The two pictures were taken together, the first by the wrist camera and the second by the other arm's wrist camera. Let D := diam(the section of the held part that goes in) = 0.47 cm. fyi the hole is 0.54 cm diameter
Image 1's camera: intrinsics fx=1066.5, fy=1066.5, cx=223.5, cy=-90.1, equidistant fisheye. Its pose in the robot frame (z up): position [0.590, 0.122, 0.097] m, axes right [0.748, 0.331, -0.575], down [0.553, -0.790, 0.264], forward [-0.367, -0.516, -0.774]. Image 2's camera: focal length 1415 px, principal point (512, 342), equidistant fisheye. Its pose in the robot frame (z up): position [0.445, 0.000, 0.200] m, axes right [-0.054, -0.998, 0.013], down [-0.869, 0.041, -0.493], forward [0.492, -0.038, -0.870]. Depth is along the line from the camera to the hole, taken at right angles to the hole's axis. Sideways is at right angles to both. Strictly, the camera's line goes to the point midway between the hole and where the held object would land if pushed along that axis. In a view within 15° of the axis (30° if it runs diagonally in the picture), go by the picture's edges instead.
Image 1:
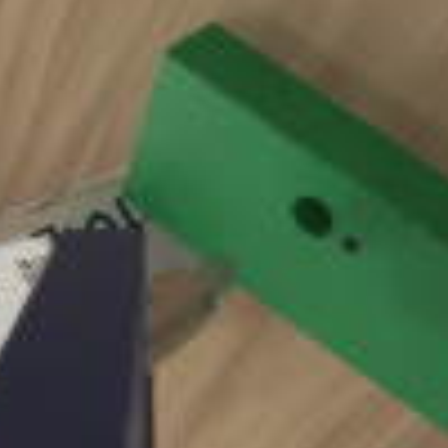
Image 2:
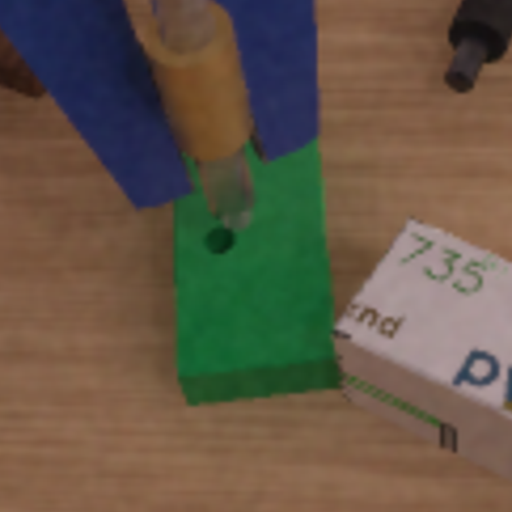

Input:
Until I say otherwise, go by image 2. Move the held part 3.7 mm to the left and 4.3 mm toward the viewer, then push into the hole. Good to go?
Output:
Not yet. That move goes the wrong way. Move the held part 3.7 mm to the left and 4.3 mm away from the viewer. Then push it straight in.
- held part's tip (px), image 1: (223, 269)
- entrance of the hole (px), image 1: (312, 216)
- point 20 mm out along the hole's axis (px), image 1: (207, 310)
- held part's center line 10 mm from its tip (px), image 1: (165, 315)
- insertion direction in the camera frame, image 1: [0.58, -0.26, 0.77]
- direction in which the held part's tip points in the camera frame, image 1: [0.60, -0.25, 0.76]
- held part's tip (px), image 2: (237, 218)
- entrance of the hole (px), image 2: (219, 240)
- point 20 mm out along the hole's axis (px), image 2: (198, 167)
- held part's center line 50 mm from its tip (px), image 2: (181, 5)
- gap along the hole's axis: 10.4 mm
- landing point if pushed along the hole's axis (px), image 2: (247, 255)
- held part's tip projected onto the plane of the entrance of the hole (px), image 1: (275, 224)
